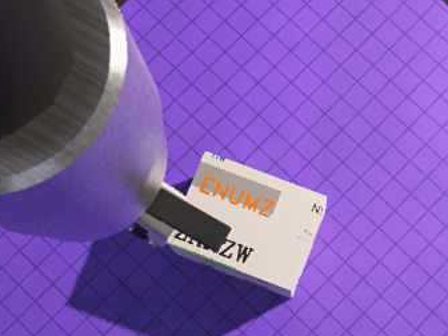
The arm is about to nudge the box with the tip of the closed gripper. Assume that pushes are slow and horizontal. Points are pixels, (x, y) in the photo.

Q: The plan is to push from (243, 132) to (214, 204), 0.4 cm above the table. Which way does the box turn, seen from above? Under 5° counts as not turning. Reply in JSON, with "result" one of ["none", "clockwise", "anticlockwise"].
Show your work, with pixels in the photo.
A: In the photo, it goes mostly down.
The center of mass is at (249, 226). Projected to the push's height, it's at (251, 232).
The push's line passes left of the center of mass.
Pushing down, left of the center of mass, turns it counterclockwise.
Answer: {"result": "anticlockwise"}
